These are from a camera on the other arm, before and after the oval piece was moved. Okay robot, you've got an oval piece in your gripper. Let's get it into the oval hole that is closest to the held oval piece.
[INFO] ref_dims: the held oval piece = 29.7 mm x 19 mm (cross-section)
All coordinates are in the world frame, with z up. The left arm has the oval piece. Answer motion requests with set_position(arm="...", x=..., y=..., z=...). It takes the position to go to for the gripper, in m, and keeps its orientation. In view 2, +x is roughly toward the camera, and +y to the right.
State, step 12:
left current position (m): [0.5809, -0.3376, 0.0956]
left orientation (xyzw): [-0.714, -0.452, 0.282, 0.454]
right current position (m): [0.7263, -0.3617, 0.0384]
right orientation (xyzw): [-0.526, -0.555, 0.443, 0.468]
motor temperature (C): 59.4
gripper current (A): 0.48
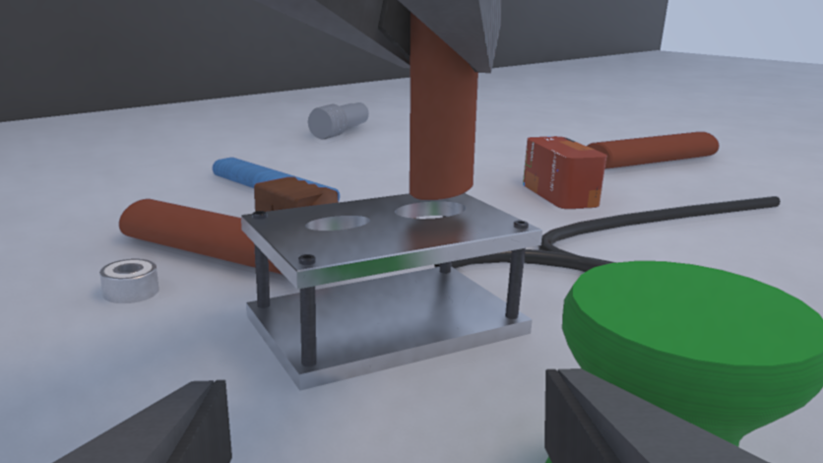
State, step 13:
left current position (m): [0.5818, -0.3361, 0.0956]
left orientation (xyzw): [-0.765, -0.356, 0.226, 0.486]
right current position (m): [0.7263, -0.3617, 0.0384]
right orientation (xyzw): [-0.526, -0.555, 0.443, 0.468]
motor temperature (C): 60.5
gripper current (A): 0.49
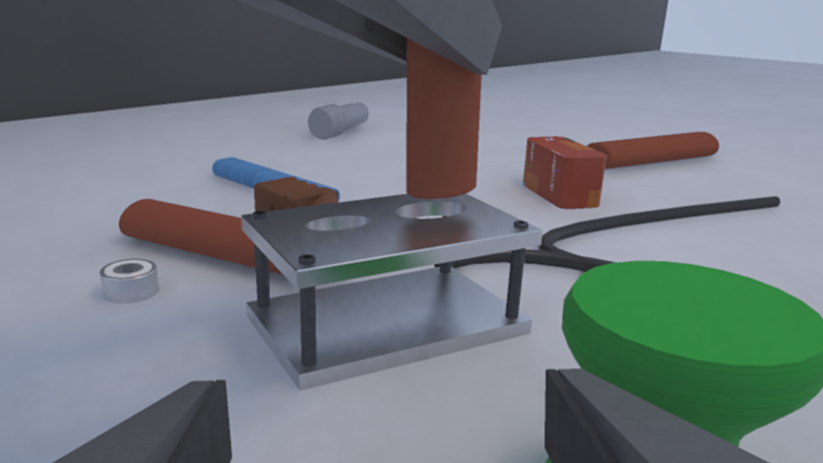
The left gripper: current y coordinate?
-0.3361

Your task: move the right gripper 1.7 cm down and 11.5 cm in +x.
set_position(arm="right", x=0.8413, y=-0.3617, z=0.0214)
